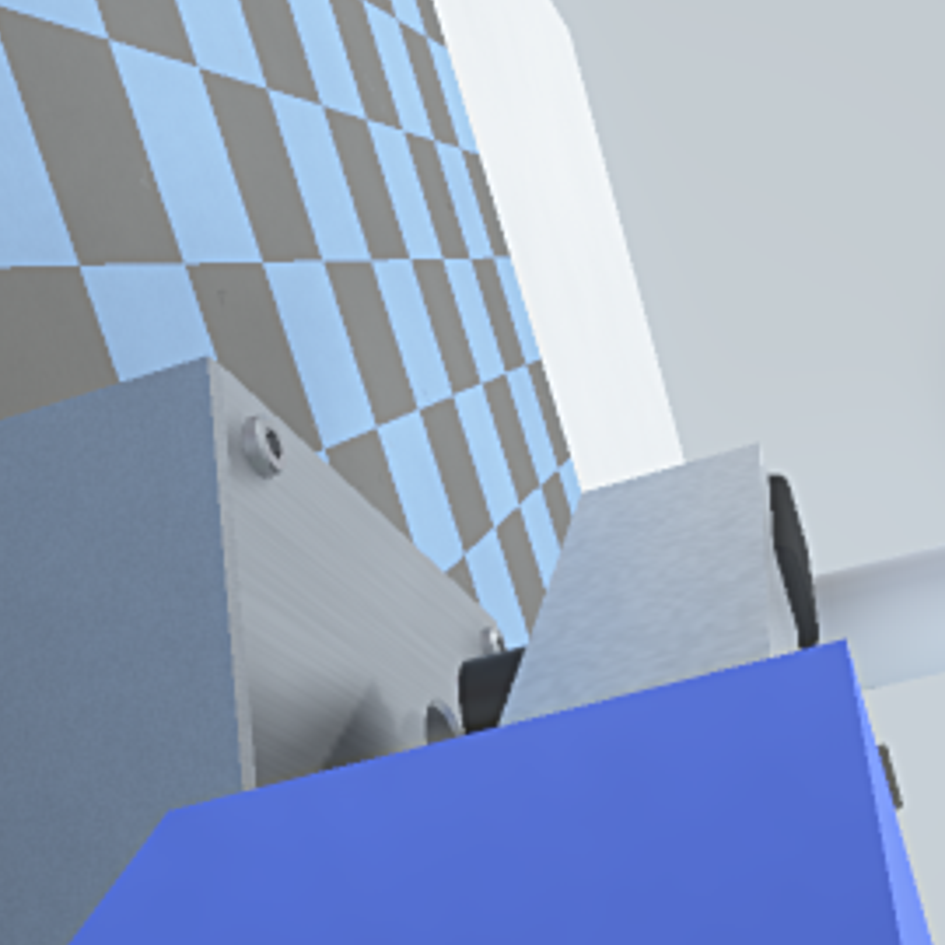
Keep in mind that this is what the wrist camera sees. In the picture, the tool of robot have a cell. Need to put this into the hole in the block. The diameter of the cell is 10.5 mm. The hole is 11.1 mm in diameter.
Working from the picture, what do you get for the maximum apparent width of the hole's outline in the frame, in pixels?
120
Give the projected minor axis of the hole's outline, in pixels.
37
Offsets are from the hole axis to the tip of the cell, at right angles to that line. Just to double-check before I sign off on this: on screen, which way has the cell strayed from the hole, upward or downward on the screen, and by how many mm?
Upward, 3 mm
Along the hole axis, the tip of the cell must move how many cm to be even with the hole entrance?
0.5 cm
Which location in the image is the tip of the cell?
[475, 718]
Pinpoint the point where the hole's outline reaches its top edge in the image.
[437, 704]
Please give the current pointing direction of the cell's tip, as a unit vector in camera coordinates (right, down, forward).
[-0.96, 0.24, 0.15]
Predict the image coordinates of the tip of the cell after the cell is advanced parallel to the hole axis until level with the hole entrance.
[423, 731]
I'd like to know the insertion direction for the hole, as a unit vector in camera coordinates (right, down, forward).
[-0.95, 0.26, 0.17]
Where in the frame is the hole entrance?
[451, 762]
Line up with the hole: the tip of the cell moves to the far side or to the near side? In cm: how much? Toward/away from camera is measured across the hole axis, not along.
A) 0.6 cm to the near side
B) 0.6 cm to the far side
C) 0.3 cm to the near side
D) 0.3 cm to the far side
B
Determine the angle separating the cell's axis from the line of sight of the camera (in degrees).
75
